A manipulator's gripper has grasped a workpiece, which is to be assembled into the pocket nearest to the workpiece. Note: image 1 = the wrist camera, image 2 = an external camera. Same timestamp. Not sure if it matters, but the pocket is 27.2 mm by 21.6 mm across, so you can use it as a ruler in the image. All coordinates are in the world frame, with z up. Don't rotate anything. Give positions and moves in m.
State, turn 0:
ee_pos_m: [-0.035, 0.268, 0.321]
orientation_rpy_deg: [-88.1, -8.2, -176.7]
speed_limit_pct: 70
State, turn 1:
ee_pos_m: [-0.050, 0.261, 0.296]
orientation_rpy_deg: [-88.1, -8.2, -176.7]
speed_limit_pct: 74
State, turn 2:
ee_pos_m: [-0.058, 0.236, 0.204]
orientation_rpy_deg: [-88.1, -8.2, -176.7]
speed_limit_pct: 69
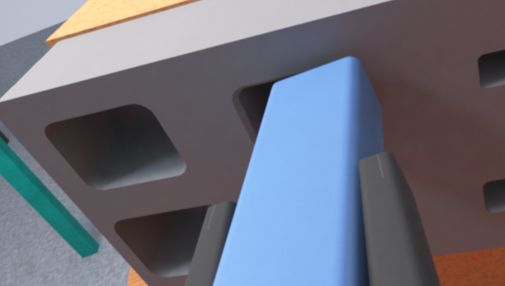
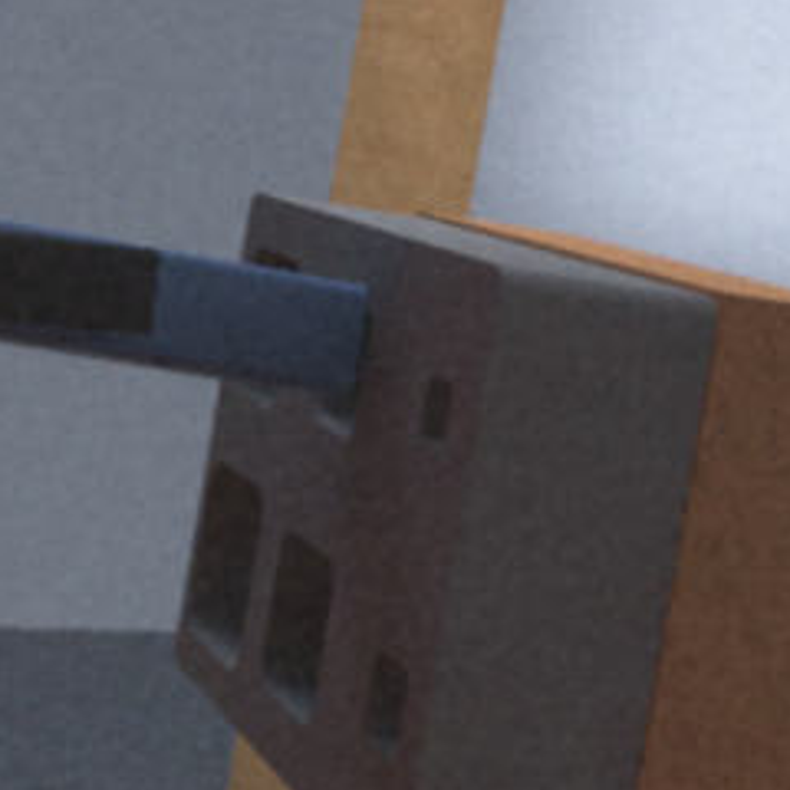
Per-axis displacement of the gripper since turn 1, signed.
[-0.008, -0.025, -0.092]
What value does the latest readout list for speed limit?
69%
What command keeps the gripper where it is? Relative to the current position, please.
[0.000, 0.000, 0.000]
